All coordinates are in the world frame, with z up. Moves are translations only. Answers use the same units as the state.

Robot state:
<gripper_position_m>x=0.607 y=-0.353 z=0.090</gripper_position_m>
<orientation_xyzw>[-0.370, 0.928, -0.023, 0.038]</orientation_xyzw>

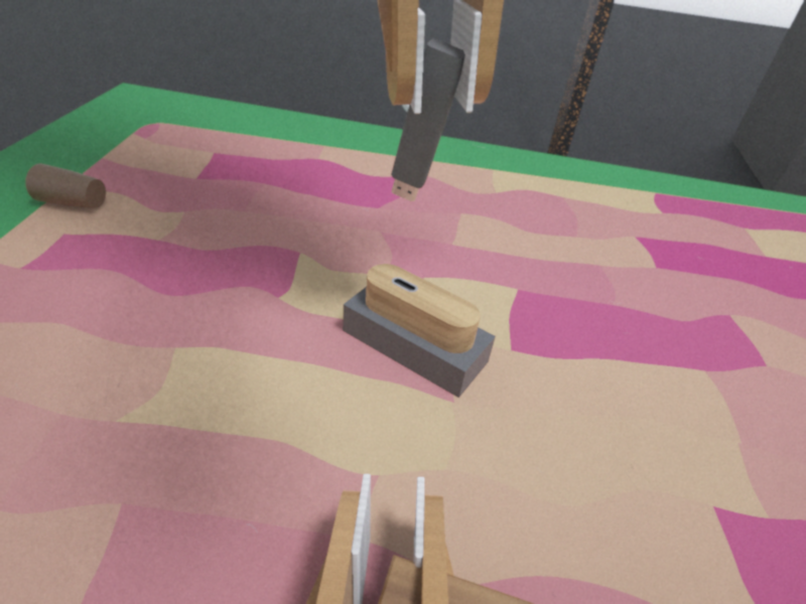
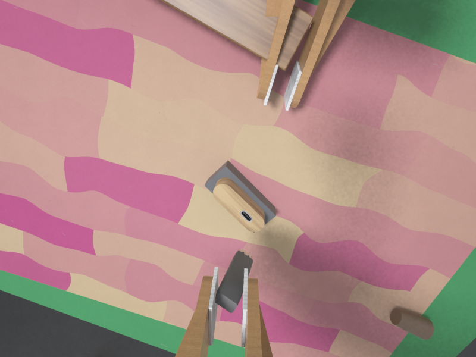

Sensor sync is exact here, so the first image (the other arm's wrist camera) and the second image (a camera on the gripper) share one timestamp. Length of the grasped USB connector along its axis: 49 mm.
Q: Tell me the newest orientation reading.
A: [-0.370, 0.928, -0.023, 0.038]
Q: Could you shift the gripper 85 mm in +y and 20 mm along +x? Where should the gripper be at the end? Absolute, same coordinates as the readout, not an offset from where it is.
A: x=0.627 y=-0.268 z=0.090
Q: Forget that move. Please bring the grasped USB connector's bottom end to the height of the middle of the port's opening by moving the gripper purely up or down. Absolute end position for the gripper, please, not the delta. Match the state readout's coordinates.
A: x=0.607 y=-0.353 z=0.060
